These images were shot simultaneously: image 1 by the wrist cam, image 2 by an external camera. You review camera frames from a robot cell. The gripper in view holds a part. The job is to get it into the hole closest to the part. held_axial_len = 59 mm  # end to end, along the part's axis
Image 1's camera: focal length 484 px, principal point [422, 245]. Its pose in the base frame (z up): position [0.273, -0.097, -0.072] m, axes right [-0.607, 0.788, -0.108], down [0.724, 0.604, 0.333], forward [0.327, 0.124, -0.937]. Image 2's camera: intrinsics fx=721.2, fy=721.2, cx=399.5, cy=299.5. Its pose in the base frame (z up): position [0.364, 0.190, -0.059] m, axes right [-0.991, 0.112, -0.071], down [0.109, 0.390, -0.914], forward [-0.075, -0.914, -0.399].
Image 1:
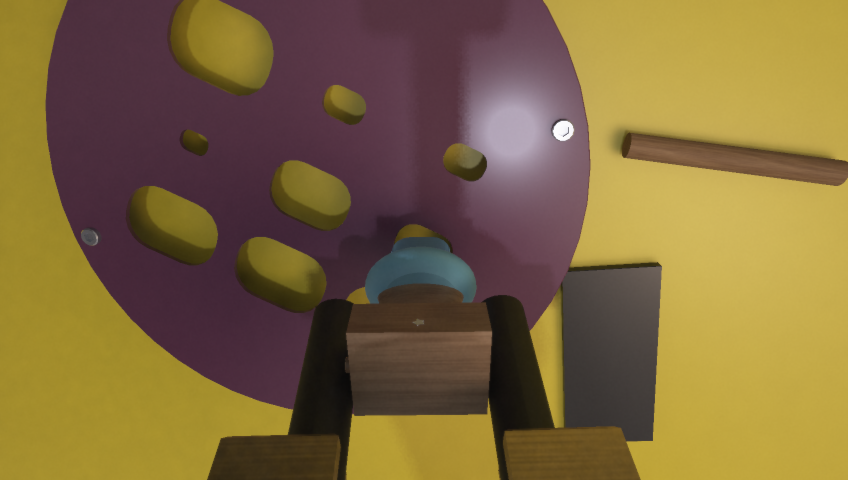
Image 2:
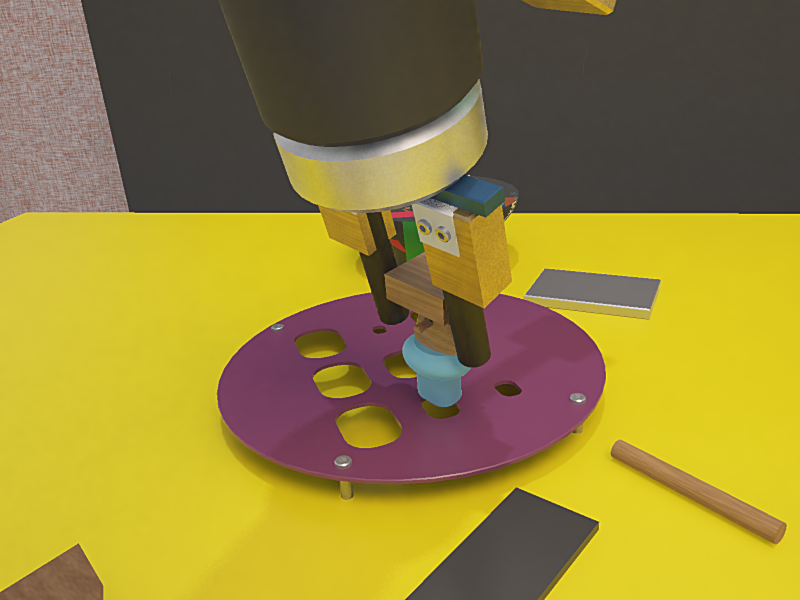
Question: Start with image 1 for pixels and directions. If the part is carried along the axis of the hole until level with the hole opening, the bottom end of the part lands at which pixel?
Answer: [422, 248]
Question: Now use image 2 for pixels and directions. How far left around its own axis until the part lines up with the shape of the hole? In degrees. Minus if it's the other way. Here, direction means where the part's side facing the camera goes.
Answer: 24.8
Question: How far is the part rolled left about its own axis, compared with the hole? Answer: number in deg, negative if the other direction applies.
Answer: -24.8
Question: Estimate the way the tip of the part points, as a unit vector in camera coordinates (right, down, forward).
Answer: [0.07, 0.85, 0.53]
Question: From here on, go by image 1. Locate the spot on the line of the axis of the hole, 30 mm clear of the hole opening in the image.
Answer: [411, 285]
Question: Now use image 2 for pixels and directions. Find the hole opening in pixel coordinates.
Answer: [440, 405]
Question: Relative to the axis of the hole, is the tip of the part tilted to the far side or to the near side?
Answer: far side
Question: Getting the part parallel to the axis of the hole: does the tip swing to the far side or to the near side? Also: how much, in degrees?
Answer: near side, 8.4°
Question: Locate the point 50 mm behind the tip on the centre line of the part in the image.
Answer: [434, 294]
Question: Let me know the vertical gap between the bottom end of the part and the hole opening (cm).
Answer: 0.59 cm
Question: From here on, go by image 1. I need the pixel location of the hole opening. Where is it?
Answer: [422, 249]
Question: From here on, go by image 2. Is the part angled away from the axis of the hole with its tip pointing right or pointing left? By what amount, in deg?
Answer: left, 0.2°
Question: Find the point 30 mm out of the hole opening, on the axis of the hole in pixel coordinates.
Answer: [436, 343]
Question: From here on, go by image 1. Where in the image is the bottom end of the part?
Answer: [421, 255]
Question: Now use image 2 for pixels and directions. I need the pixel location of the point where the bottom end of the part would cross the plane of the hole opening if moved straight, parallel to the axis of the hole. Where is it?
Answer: [440, 405]
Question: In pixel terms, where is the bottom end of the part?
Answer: [439, 393]
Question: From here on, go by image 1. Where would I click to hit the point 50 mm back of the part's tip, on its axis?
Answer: [420, 349]
